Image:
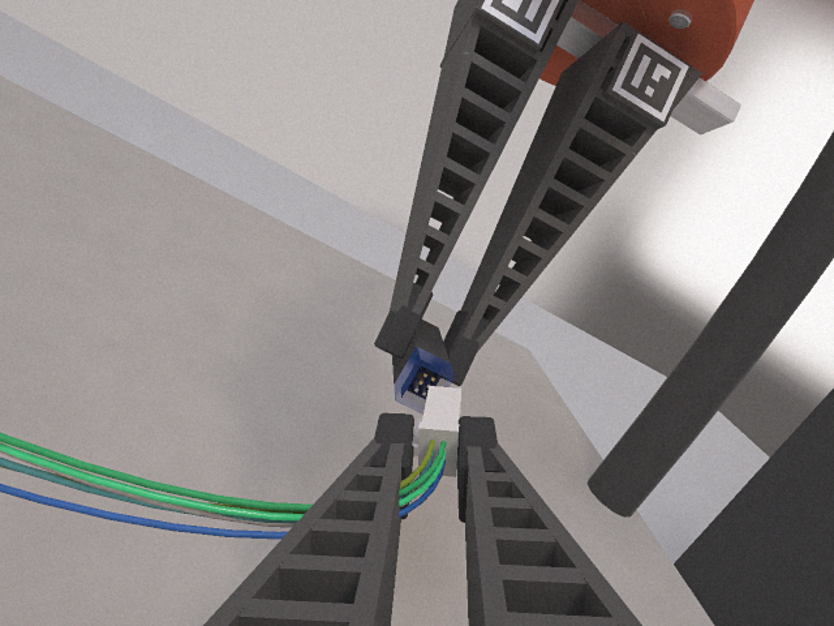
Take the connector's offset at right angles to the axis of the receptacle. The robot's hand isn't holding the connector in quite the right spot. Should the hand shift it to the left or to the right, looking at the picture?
It should shift it to the left.
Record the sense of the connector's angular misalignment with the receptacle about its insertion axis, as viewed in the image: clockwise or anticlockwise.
anticlockwise
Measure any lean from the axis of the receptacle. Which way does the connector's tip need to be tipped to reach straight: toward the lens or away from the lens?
Away from the lens, by 4°.
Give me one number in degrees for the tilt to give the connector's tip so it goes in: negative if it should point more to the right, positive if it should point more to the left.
+12°
